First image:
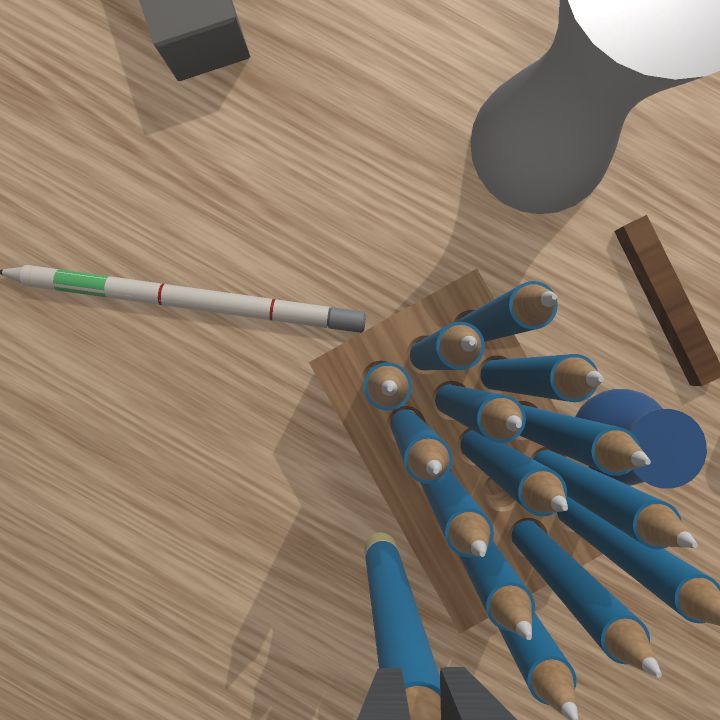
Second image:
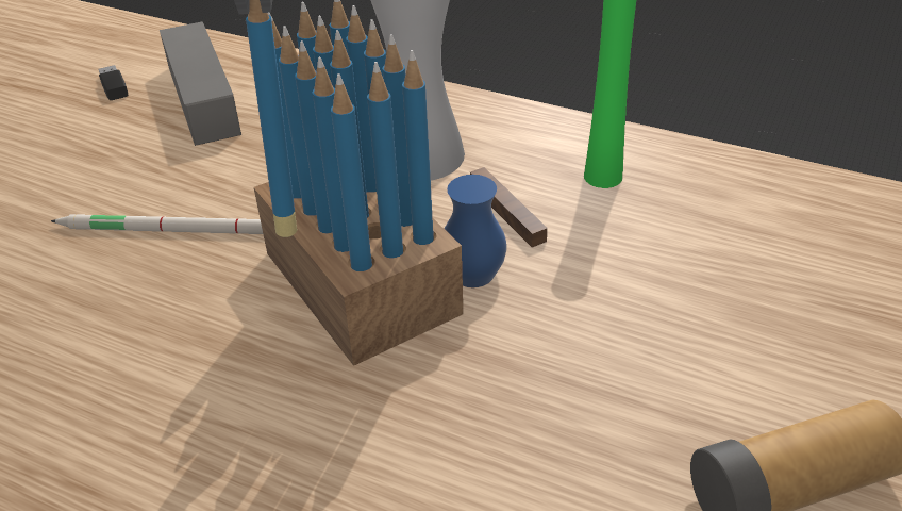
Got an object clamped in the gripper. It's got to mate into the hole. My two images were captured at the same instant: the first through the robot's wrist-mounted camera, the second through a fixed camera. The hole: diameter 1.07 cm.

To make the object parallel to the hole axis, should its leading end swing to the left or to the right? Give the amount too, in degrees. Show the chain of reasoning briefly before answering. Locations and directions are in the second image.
Leading end at (286, 232)
50 mm back along its center line: (274, 141)
If it were straight, that would be at (270, 143)
The difference has a component of 4.6 px to the right
At about 2.32 px/mm, that's 4.6 / 2.32 = 2.0 mm
Its tail end leans asin(2.0 / 50) = 2° that way, so its leading end points to the left
Answer: 2 degrees right
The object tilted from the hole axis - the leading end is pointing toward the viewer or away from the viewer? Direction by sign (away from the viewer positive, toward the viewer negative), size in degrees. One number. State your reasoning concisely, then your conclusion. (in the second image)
Leading end at (286, 232)
50 mm back along its center line: (274, 141)
If it were straight, that would be at (270, 143)
The difference has a component of 1.4 px away from the viewer
At about 1.25 px/mm, that's 1.4 / 1.25 = 1.1 mm
Its tail end leans asin(1.1 / 50) = 1° that way, so its leading end points toward the viewer
Answer: -1
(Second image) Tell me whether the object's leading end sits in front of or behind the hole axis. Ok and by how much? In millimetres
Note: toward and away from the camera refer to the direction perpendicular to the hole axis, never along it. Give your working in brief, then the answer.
The second image: leading end at (286, 232), hole at (375, 230)
The first image: leading end at (380, 548), hole at (502, 491)
Let g be the gap along the axis, d the offset away from the second image's camera, and s the offset to the right in the second image
s ≈ -42.2 mm
In the second image it looks 3.6 mm out along the axis: 0.78 g + 0.62 d + 0.04 s = 3.6
In the first image it looks -15.6 mm out along the axis: 0.26 g - 0.73 d + 0.63 s = -15.6
Solving: g = 14.6 mm, d = -9.8 mm
Answer: 9.8 mm in front
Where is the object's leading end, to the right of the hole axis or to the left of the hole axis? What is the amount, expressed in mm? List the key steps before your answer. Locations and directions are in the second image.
Leading end at (286, 232), hole at (375, 230)
Gap along the axis ≈ 14.4 mm
Pushed straight in, it lands at (290, 255)
Its miss has a component of 87.1 px to the left
Scale that way ≈ 2.06 px/mm
Offset = 87.1 / 2.06 = 42.3 mm
Answer: 42.3 mm left
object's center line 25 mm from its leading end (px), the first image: (385, 569)
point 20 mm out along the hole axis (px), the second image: (371, 198)
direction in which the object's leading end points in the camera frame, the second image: [-0.01, 0.78, 0.63]
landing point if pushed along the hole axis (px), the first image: (379, 536)
